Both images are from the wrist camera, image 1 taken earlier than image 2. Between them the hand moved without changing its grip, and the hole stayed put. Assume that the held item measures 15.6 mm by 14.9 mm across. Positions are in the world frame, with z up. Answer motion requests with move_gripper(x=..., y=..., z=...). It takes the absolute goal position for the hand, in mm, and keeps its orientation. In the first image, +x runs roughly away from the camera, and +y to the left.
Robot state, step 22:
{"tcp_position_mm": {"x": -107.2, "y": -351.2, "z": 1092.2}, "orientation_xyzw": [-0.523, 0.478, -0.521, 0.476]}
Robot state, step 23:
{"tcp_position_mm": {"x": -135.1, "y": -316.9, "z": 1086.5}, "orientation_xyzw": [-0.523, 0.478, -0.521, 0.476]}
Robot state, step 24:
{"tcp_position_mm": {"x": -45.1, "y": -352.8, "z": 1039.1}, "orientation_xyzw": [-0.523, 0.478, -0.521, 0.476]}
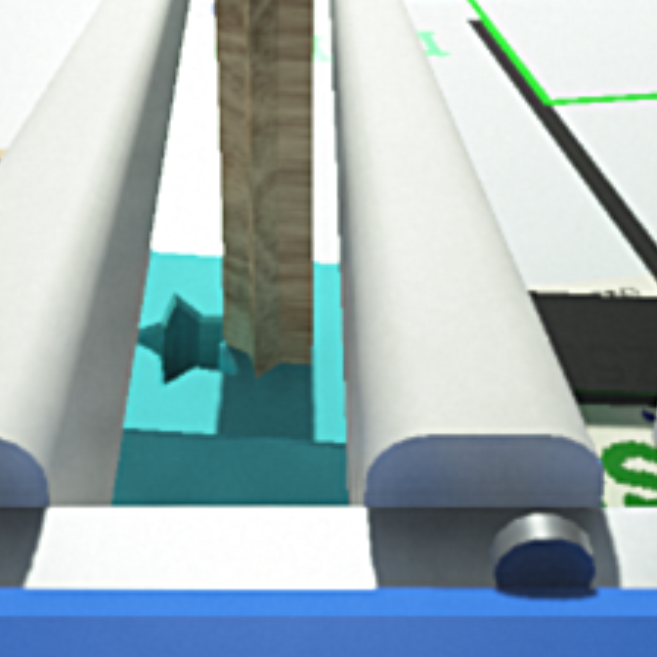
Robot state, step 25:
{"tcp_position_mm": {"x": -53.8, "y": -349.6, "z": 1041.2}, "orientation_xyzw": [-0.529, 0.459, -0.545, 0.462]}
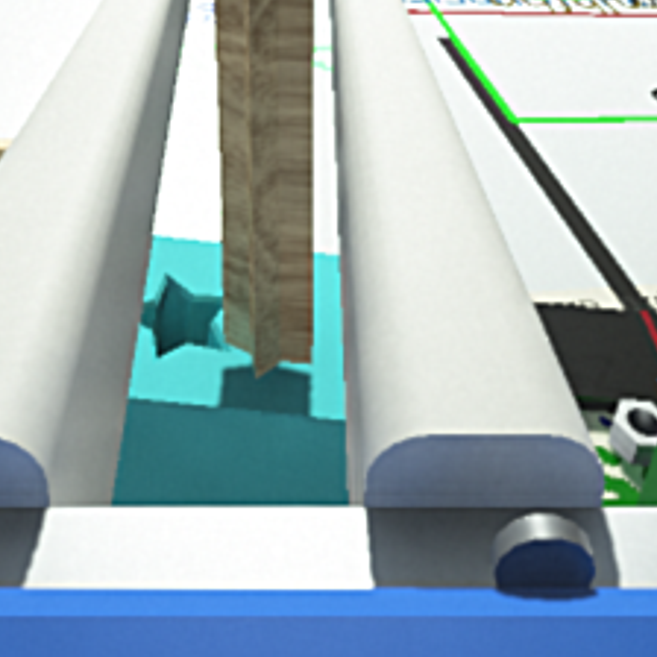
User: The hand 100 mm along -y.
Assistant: move_gripper(x=-53.8, y=-449.6, z=1041.2)
